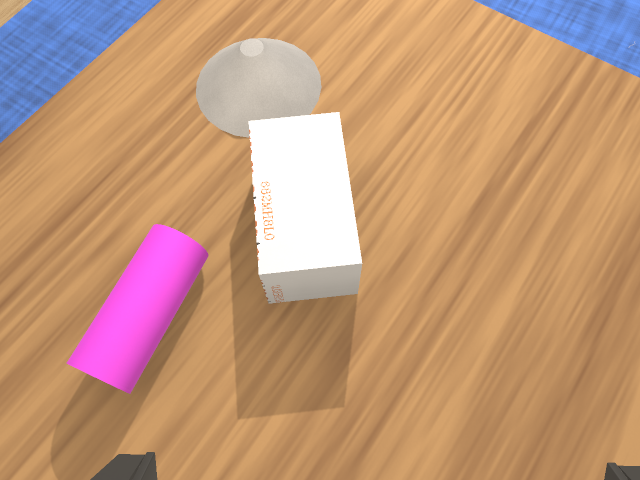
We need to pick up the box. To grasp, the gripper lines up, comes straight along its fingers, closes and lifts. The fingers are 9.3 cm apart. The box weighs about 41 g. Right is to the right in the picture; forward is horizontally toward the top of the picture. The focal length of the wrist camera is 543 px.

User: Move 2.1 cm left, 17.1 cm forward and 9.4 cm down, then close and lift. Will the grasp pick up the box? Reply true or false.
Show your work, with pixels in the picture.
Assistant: Open fingertips: (212, 104) and (399, 105)
Their height above the table: 4.9 cm
Way in: clear.
Between the pads: nothing. They close 0.4 cm short of it.
Answer: false
